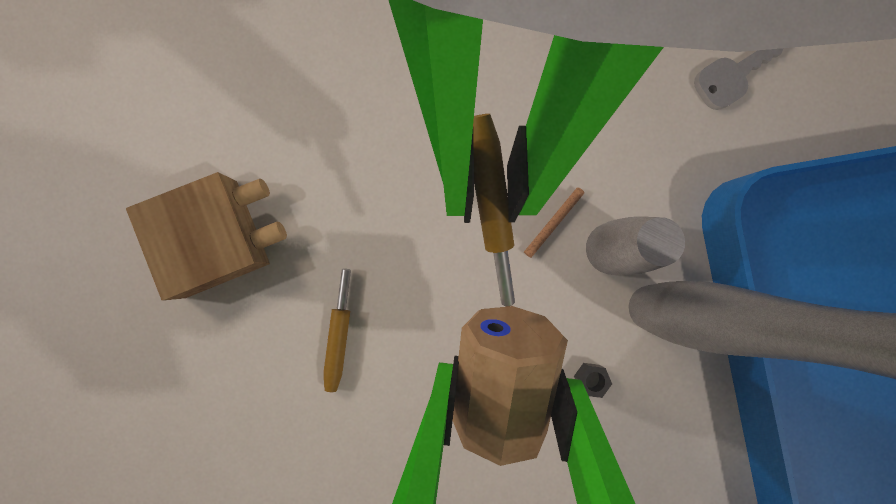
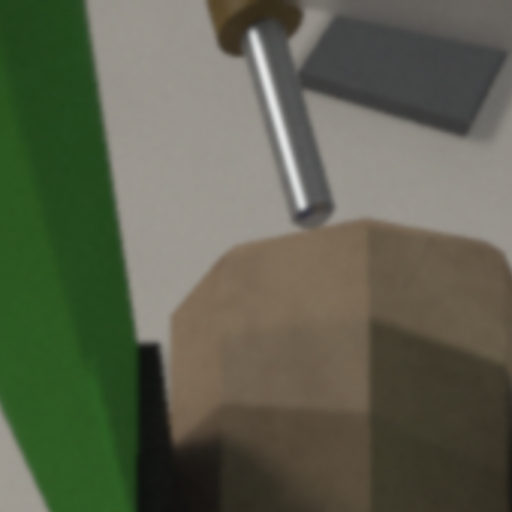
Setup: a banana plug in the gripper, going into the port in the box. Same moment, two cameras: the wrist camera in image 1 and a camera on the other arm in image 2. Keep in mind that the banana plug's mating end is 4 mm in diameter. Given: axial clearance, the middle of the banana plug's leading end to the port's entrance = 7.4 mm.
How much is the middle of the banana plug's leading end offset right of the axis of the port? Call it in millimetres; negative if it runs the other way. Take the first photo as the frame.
2.7

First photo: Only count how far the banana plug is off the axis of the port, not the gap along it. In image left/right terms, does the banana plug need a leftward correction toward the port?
Yes

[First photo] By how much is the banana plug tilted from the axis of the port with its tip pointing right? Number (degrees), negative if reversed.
15

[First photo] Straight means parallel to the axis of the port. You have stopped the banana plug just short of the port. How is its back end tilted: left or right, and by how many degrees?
Left, 15°

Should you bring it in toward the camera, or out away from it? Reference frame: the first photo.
In toward the camera

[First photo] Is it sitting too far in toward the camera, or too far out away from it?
Too far out away from it

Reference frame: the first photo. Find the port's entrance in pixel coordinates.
(495, 327)

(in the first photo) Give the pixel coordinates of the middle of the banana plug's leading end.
(508, 304)

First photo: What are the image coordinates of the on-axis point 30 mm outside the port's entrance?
(509, 230)

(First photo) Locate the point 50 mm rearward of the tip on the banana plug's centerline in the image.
(481, 125)

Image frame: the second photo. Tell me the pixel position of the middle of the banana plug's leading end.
(315, 221)

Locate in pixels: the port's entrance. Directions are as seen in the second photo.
(283, 297)

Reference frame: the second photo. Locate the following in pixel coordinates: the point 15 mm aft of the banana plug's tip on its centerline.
(269, 60)

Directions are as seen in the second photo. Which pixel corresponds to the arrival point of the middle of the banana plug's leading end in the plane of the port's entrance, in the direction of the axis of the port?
(315, 303)

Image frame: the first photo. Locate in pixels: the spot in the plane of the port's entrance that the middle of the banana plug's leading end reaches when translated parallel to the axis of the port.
(505, 326)
